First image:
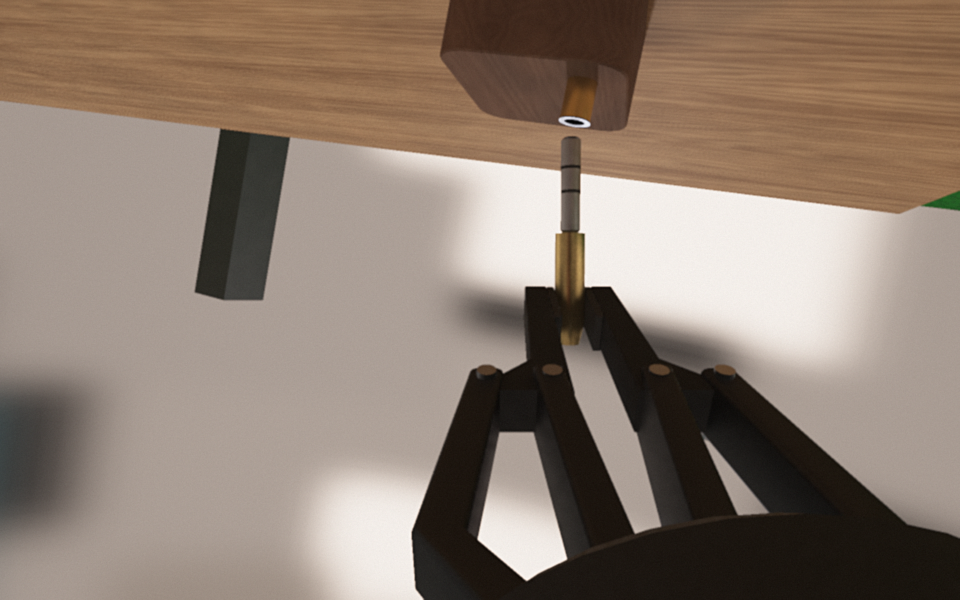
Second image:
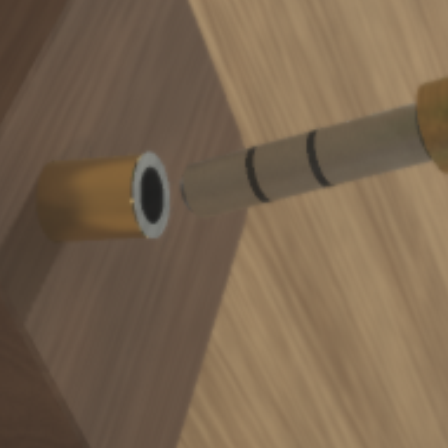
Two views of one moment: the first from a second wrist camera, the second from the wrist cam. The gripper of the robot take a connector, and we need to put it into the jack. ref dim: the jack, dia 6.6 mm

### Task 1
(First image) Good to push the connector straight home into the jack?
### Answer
No. Tilt the connector's back end 11° left, pivoting on its leading end. Then push it straight in.
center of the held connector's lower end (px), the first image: (571,137)
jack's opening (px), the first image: (574,122)
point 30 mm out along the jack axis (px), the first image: (555,216)
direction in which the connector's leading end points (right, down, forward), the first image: [0.00, -1.00, -0.06]
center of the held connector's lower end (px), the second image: (190,192)
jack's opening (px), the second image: (151,195)
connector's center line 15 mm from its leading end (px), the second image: (307,162)
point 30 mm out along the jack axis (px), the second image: (406,178)
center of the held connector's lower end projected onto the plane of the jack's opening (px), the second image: (151,195)
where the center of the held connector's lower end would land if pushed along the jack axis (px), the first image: (574,122)
